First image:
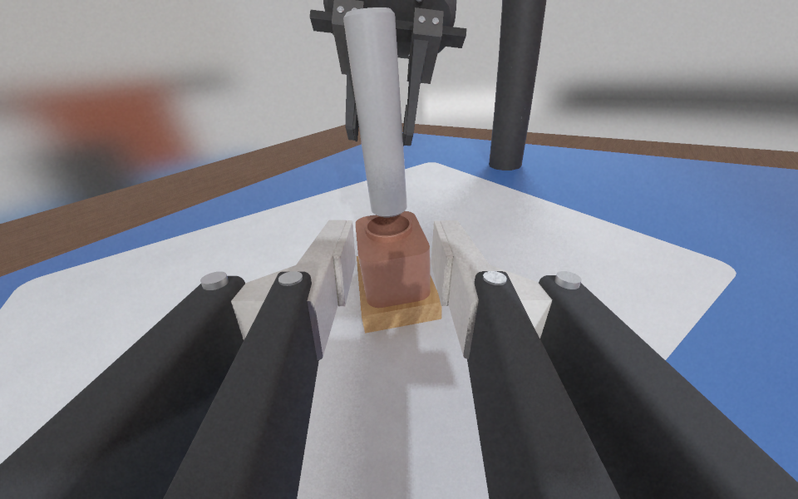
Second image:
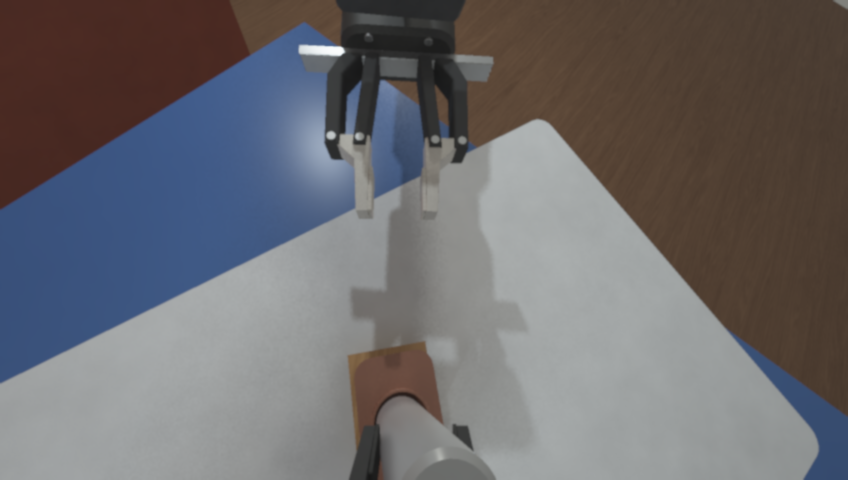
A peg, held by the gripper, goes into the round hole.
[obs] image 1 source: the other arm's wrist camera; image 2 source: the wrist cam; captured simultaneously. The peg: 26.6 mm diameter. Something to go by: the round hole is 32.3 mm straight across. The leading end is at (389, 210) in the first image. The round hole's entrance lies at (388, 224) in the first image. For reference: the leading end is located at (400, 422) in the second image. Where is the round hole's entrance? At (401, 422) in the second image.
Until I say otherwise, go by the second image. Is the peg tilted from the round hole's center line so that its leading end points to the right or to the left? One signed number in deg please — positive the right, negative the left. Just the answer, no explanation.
-0.2

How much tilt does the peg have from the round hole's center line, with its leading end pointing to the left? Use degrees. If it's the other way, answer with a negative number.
0.2

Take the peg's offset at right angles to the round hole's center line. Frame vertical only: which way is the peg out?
Toward the top

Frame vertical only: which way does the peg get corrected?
Toward the bottom

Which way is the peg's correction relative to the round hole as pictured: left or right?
Right

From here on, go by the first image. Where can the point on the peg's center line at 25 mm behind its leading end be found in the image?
(385, 177)

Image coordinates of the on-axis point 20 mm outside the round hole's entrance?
(385, 200)

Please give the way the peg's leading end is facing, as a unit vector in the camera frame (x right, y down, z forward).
[0.07, 0.82, 0.56]

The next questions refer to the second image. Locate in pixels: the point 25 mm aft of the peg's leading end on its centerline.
(405, 432)

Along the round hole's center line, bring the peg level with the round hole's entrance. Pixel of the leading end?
(398, 418)

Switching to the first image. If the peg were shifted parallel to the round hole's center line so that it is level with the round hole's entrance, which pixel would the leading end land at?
(390, 225)
